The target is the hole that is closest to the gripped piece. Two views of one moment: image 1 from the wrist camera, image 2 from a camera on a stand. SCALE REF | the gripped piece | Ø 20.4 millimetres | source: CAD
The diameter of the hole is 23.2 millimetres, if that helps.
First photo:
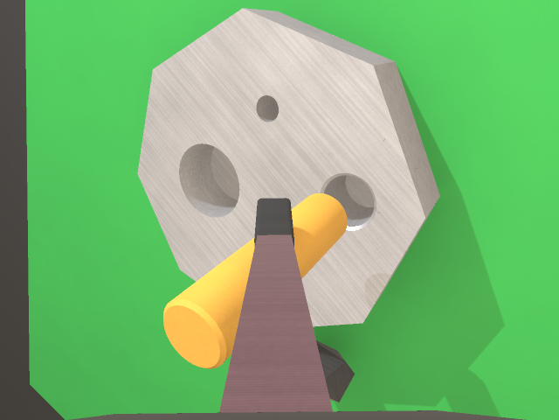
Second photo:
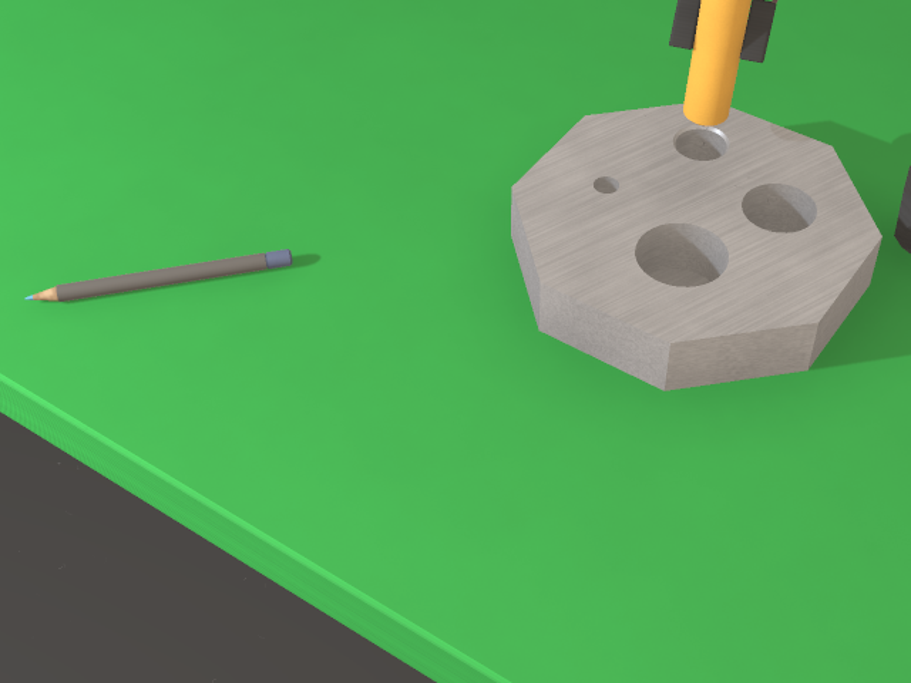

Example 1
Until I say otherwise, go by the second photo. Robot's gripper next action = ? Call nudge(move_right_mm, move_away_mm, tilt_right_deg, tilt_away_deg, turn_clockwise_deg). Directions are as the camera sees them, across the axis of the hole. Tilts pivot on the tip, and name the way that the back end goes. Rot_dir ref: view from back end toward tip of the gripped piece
nudge(-0.2, 2.2, -2, 0, 0)
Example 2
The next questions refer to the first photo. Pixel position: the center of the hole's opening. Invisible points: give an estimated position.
(347, 202)
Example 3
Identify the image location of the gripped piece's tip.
(324, 216)
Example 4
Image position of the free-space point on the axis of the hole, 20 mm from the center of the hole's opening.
(327, 218)
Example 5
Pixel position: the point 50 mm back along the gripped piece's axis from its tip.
(255, 278)
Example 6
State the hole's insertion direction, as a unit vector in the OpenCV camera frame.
[0.51, -0.33, 0.80]
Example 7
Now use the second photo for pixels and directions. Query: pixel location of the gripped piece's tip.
(705, 113)
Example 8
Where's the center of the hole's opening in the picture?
(701, 142)
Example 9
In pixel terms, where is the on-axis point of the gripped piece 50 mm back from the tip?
(722, 19)
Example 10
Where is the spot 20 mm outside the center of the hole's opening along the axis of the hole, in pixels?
(705, 107)
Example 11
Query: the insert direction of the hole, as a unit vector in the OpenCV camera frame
[0.02, 0.69, 0.72]
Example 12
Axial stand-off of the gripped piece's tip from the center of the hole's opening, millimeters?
18 mm
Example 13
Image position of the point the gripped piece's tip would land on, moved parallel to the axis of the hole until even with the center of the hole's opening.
(701, 145)
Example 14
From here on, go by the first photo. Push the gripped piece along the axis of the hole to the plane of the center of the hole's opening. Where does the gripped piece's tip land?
(342, 202)
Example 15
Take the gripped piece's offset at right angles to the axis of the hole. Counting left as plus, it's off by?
2 mm
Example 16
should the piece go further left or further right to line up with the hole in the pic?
further right
